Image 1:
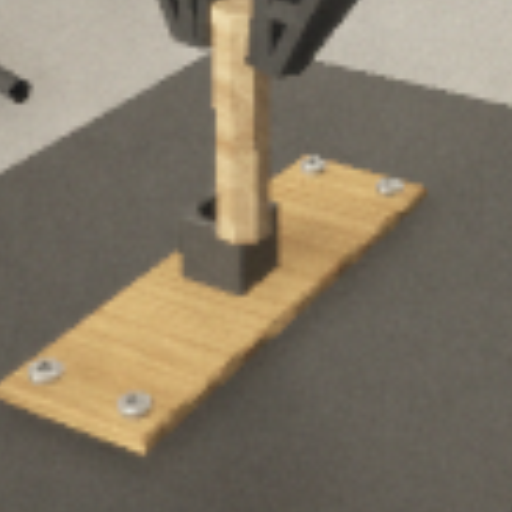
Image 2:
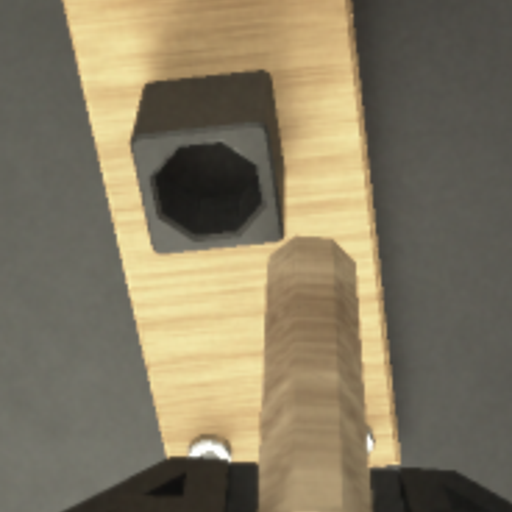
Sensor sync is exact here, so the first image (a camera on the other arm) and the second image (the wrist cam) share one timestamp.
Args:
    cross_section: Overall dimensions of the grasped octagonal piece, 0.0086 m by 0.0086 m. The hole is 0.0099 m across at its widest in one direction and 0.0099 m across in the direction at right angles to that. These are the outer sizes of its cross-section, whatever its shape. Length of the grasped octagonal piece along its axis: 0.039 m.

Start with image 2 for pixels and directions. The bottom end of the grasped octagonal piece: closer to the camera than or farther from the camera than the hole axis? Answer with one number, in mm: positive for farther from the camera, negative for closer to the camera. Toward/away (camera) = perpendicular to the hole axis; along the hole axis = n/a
+7

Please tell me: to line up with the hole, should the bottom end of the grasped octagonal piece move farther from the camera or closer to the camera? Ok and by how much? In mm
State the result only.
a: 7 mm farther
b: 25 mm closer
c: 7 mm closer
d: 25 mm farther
c

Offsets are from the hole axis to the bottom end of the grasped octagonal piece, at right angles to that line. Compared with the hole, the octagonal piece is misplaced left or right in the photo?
Right

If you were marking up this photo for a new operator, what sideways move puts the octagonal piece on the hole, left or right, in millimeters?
Left, 10 mm

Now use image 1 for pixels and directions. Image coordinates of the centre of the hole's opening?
[229, 207]

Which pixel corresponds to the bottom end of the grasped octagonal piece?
[244, 231]

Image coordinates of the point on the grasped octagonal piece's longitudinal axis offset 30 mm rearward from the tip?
[241, 63]

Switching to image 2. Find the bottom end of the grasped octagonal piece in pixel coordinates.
[310, 272]

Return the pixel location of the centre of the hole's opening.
[208, 192]

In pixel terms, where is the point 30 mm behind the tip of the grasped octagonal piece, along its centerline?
[312, 470]

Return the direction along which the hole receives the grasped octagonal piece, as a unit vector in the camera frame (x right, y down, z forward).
[-0.03, -0.53, 0.85]

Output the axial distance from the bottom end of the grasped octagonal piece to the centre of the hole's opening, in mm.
2 mm

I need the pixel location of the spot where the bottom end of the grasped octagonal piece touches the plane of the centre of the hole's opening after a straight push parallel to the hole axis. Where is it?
[310, 261]

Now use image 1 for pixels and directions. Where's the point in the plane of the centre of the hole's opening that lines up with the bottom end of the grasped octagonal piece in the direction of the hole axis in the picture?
[244, 242]

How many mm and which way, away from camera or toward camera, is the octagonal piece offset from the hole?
12 mm toward the camera.
